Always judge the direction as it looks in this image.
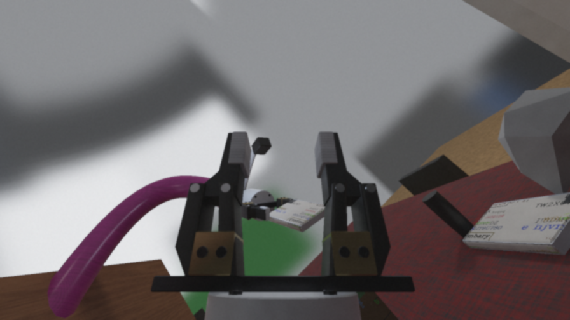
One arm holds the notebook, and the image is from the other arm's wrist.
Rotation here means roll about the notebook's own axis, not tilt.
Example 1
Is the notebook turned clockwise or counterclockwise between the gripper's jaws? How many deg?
19° counterclockwise
